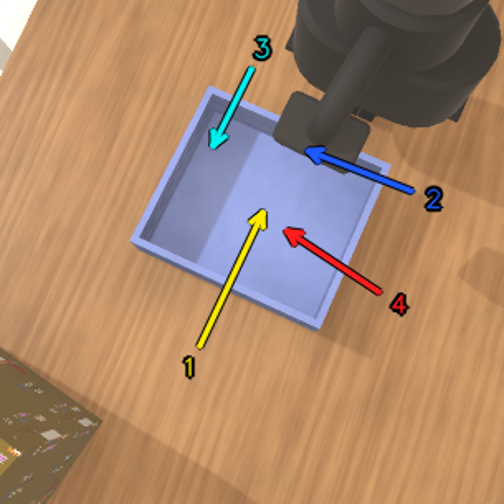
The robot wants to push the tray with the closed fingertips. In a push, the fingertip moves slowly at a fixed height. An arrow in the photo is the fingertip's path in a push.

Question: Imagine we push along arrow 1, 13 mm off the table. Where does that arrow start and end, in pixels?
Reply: From [199, 346] to [262, 212]

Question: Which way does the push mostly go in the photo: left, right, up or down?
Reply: up

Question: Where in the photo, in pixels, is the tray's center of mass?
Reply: [261, 210]

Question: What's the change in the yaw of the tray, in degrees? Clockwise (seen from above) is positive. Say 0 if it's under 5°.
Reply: 0
